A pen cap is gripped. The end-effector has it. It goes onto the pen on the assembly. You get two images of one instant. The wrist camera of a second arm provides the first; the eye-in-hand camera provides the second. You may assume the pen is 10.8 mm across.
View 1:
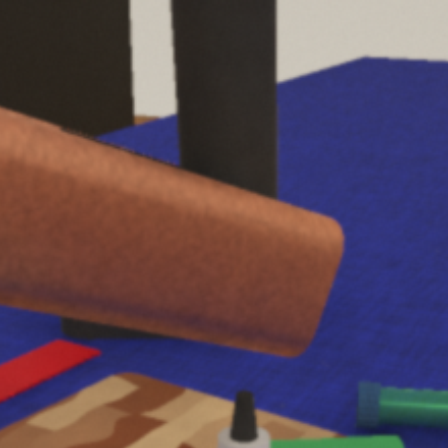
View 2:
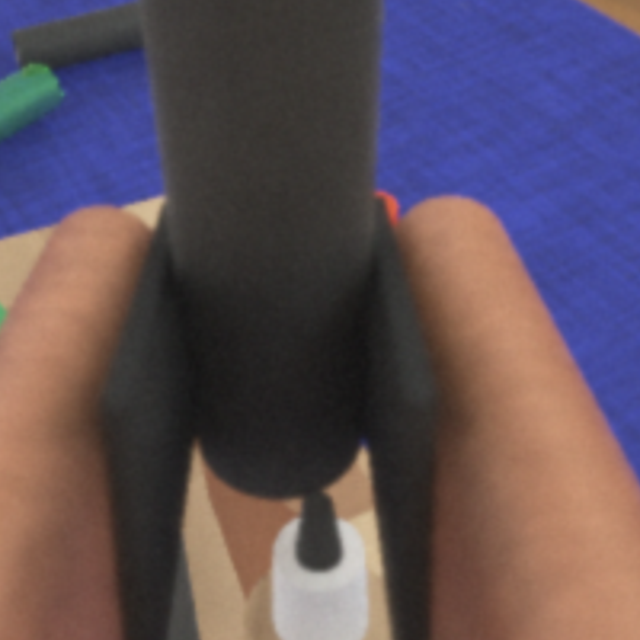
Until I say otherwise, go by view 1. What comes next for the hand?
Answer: Swing the pen cap's top 2° right and 3° away from the camera, pivoting on its bottom. Move the pen cap 2 mm right and 3 mm toward the camera. Then guide it straight on.
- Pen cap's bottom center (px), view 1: (233, 327)
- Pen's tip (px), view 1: (244, 393)
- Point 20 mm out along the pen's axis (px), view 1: (246, 286)
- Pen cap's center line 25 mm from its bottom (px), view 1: (229, 184)
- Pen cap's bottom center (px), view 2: (280, 431)
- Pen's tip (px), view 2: (317, 503)
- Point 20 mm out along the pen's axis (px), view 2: (313, 368)
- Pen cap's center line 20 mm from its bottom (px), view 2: (273, 285)
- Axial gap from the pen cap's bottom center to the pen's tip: 12 mm
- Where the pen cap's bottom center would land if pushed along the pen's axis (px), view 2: (284, 505)
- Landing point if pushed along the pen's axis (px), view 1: (233, 388)
